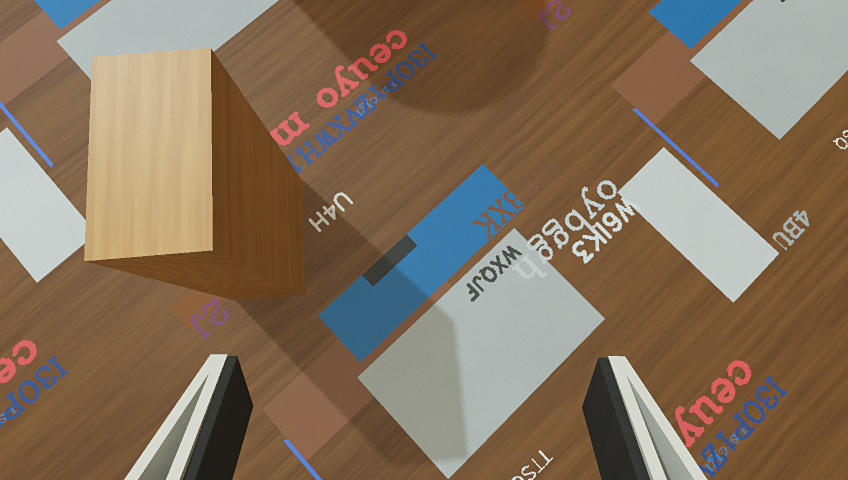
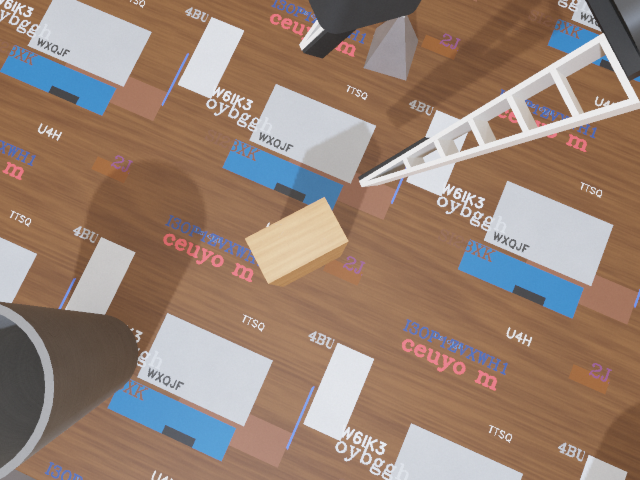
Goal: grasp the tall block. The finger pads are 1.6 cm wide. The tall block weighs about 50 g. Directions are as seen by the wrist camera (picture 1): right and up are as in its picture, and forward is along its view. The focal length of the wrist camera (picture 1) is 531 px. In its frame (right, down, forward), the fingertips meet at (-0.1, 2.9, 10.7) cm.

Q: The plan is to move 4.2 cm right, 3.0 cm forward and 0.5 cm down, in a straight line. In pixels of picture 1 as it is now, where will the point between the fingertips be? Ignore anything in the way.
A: (582, 371)

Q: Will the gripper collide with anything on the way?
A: No.
